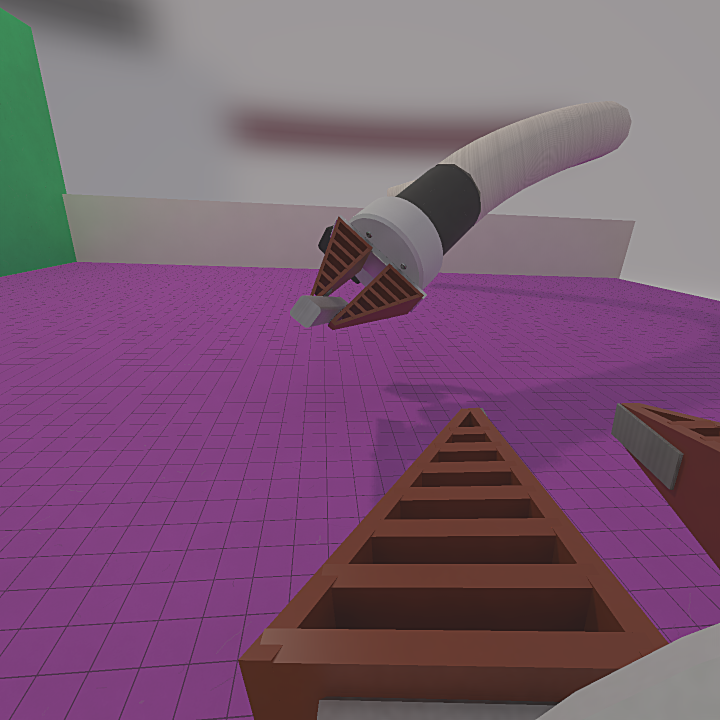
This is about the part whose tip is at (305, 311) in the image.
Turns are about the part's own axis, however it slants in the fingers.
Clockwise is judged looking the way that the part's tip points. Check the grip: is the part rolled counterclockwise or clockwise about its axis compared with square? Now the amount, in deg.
Clockwise, 4°
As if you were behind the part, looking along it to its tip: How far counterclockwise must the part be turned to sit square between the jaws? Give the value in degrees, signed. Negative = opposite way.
4
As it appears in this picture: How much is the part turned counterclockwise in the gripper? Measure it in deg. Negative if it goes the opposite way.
4
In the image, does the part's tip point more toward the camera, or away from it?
Toward
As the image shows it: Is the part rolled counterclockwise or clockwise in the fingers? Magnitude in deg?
Counterclockwise, 4°
